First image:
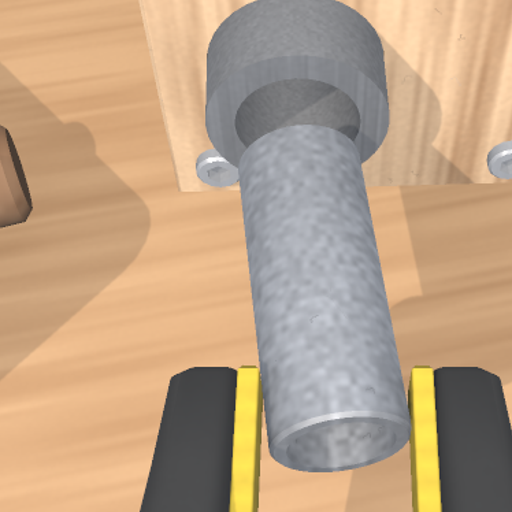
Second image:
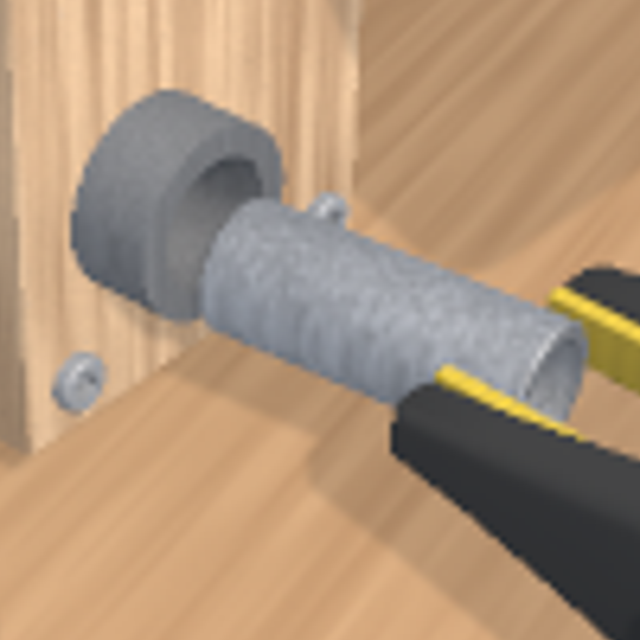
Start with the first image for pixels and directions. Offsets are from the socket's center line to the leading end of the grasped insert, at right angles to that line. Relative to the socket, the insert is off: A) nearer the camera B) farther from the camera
B

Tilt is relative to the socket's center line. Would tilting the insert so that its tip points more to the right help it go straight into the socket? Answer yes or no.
yes
